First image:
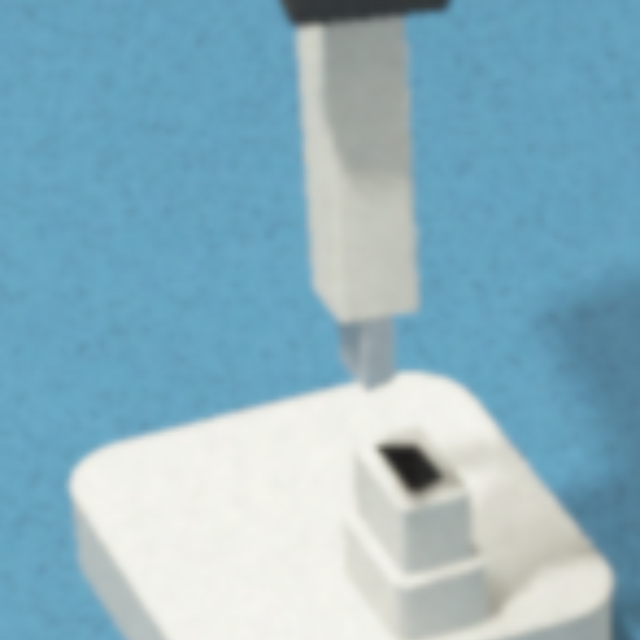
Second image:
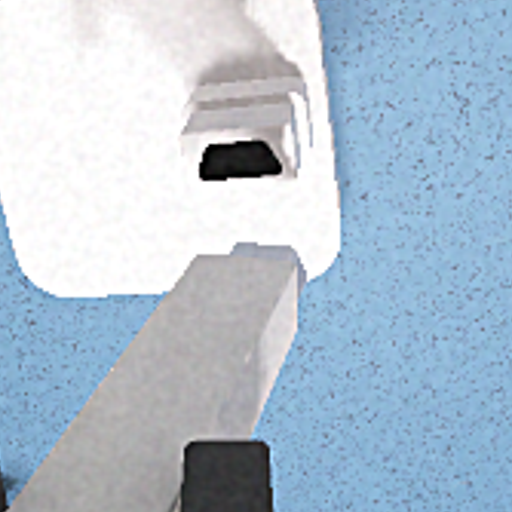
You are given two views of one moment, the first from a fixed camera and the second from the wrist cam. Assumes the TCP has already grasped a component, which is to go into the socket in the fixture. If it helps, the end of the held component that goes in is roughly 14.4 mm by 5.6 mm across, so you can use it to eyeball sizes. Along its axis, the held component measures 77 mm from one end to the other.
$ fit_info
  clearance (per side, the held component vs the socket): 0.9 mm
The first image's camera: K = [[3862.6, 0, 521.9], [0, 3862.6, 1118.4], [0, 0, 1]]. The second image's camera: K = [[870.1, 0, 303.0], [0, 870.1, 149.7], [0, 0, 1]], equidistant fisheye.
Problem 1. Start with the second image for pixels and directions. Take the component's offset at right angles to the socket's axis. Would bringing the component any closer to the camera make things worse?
No

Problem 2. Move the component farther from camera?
No

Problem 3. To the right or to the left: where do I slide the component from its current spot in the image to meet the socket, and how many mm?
To the left, 8.9 mm

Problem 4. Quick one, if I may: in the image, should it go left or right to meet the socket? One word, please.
left

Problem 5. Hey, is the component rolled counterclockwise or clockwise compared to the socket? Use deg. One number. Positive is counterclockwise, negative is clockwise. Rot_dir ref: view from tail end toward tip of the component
-6.2

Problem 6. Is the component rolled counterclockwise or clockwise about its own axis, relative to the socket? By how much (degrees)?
6.2 degrees clockwise

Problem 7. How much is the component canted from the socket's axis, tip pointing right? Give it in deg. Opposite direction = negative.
9.3

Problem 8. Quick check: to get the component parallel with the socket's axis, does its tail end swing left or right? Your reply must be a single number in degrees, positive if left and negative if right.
-9.3

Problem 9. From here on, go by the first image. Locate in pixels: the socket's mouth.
[411, 465]

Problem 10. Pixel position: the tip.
[370, 373]

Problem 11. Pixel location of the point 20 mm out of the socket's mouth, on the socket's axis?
[408, 356]

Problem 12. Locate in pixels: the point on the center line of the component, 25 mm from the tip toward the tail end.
[361, 217]

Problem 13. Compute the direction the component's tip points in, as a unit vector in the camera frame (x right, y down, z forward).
[0.03, 0.82, 0.57]

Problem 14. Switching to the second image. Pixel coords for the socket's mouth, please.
[237, 160]

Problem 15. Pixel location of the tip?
[266, 258]

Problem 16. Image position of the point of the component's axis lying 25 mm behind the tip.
[221, 335]

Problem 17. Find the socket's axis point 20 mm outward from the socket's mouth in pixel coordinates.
[223, 204]

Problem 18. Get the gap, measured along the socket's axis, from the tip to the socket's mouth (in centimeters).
2.28

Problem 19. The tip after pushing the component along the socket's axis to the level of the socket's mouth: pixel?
[276, 202]

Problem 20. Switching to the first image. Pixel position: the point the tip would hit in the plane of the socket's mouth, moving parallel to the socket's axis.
[374, 498]
